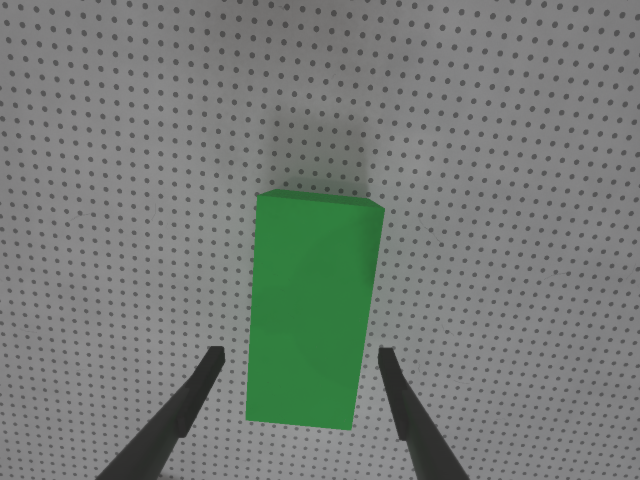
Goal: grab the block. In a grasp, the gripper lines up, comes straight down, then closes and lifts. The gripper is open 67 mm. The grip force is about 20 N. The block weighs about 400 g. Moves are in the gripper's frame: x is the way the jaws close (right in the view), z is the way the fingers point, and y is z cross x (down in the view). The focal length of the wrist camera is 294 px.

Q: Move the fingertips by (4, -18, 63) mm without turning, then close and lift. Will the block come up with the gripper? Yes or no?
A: Yes
